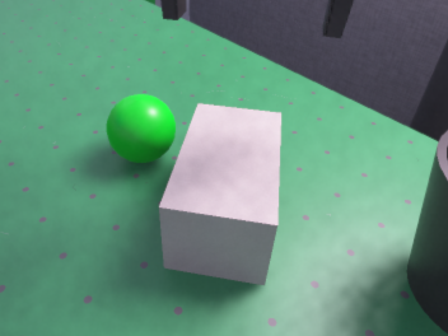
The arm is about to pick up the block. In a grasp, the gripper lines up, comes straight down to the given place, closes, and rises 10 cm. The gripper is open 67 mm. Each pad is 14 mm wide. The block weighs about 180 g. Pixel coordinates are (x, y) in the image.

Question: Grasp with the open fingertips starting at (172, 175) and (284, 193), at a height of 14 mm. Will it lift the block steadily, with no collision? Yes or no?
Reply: Yes
